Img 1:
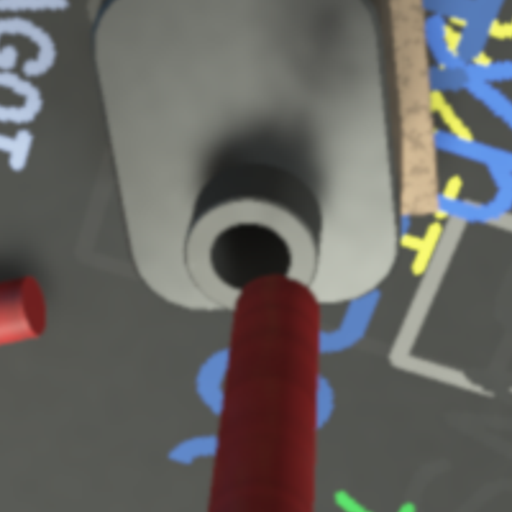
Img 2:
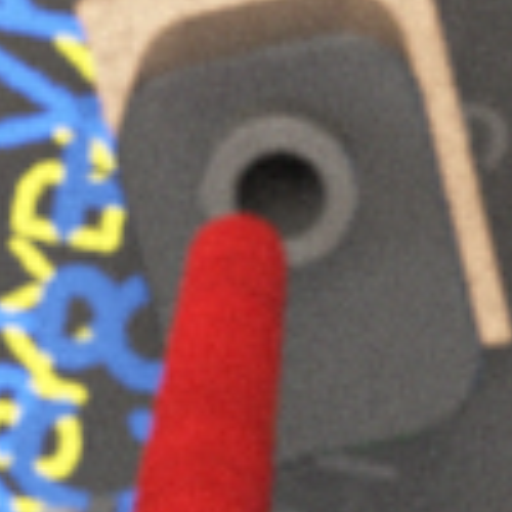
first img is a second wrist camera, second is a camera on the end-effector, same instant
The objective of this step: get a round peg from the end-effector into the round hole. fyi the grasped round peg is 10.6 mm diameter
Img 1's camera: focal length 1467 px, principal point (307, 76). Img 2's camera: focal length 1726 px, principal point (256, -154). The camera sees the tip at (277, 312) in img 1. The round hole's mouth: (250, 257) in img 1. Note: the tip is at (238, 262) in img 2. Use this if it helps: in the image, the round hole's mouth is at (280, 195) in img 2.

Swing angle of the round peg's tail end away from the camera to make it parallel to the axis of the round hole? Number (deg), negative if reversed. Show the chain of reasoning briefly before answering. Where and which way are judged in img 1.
If it were straight, the round peg would be seen about 34° from end-on
It's seen about 33° from end-on
Its tail end leans 34 - 33 = 1° toward the camera, so its tip points away from the camera
=> +1
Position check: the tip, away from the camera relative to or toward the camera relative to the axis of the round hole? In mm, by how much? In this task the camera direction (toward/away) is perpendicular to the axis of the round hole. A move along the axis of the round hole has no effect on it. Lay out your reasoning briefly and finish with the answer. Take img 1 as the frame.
Img 1: tip at (277, 312), round hole at (250, 257)
Img 2: tip at (238, 262), round hole at (280, 195)
Let g be the gap along the axis, d the offset away from img 1's camera, and s the offset to the right in img 1
s ≈ 4.4 mm
In img 1 it looks 5.9 mm out along the axis: 0.54 g + 0.84 d - 0.02 s = 5.9
In img 2 it looks 7.0 mm out along the axis: 0.31 g - 0.95 d - 0.03 s = 7.0
Solving: g = 15.1 mm, d = -2.6 mm
=> 2.6 mm toward
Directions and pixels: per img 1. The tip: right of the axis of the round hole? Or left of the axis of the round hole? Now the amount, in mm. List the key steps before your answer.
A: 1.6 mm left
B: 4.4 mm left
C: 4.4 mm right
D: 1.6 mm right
Tip at (277, 312), round hole at (250, 257)
Gap along the axis ≈ 15.1 mm
Pushed straight in, it lands at (286, 247)
Its miss has a component of 33.8 px right
Scale that way ≈ 7.63 px/mm
Offset = 33.8 / 7.63 = 4.4 mm
=> C
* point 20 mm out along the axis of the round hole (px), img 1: (234, 347)
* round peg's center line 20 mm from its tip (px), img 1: (268, 414)
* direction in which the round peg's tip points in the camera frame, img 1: [0.03, -0.41, 0.91]
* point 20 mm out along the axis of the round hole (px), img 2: (280, 257)
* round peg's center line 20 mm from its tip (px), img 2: (226, 342)
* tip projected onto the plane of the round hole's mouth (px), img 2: (241, 215)
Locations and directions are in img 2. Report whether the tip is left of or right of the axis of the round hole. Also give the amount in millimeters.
4.4 mm left
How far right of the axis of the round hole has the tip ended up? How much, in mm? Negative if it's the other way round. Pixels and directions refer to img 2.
-4.4
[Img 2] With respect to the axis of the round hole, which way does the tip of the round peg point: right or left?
right
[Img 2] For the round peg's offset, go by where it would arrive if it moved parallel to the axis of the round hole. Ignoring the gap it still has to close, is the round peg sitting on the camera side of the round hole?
No
